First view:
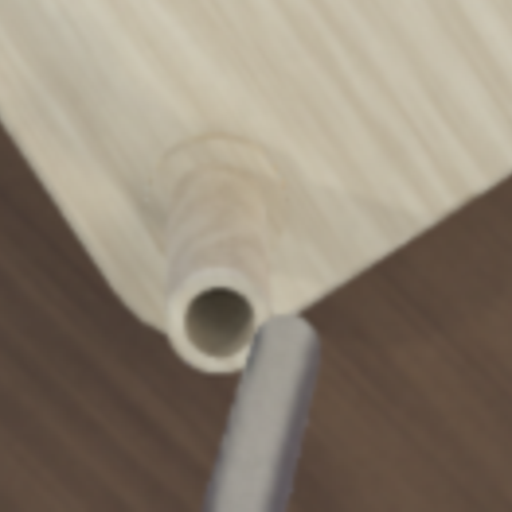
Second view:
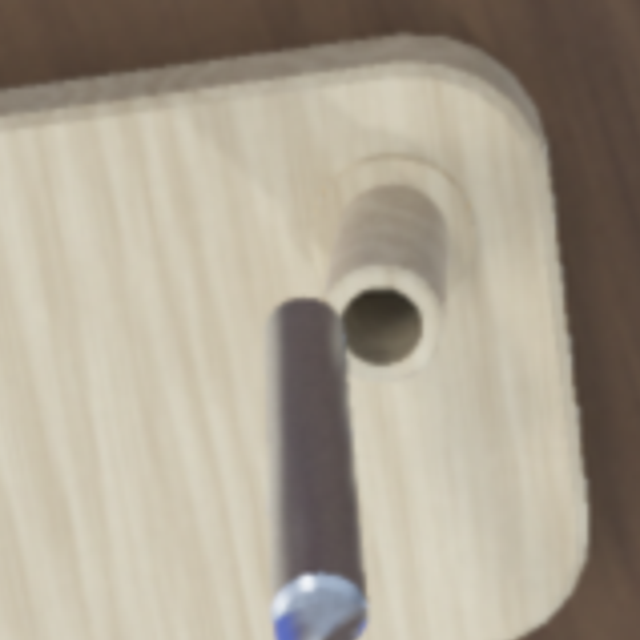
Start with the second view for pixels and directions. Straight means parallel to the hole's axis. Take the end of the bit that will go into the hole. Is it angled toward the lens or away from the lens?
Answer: Toward the lens
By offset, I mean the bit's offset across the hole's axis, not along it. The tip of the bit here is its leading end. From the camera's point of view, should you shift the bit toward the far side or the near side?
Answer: The far side
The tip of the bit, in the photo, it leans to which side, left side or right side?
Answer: left
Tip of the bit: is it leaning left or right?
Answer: Left.
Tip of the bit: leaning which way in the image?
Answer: Left
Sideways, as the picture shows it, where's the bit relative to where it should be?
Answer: Too far left
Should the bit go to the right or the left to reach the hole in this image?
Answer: The right
